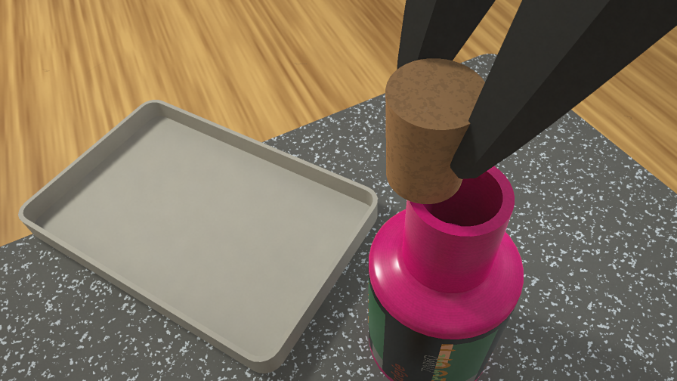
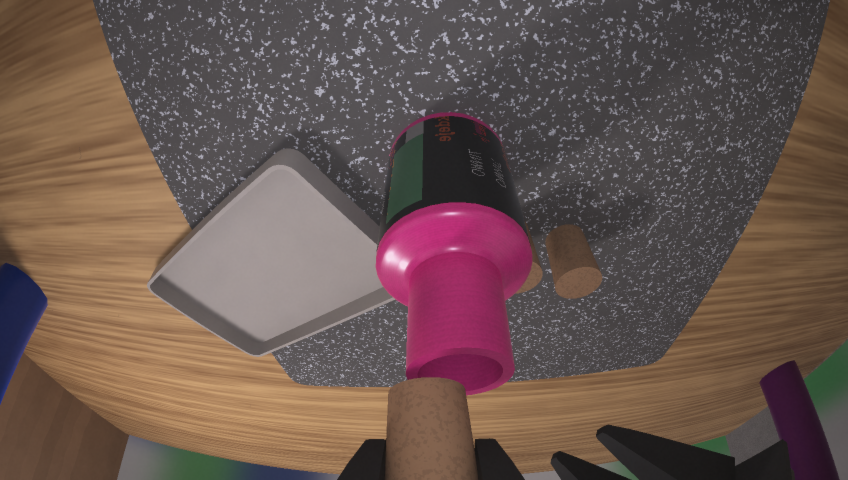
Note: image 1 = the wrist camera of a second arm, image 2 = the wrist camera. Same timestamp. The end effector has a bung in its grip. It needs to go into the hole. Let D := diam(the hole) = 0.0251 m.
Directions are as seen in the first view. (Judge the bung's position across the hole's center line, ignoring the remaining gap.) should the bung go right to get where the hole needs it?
yes
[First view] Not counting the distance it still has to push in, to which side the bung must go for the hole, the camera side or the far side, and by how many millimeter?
To the camera side, 3 mm.
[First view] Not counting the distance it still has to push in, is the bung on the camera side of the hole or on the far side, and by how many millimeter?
On the far side, 3 mm.
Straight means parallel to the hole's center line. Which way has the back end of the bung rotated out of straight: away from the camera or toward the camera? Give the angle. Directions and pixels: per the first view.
Toward the camera, 3°
